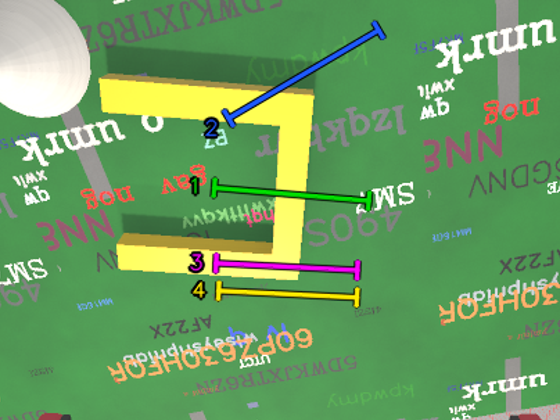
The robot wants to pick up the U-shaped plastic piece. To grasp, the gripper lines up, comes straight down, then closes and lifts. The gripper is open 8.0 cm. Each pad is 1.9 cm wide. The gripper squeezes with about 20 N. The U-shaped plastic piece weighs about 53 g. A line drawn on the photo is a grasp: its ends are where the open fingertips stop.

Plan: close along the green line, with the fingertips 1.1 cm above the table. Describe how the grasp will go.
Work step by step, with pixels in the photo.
Open fingertips: (214, 187) and (368, 200)
Way in: clear.
The fingers overlap it by 0.4 cm from their tips.
Width at the pads: 1.4 cm
Once gripped, the pads press on it head-on.
Weight: about 53 g
Center of mass: (231, 186), 3.1 cm horizontally from the middle of where it's gripped
The pads can hold that.
Answer: It's held firmly, and lifts cleanly.
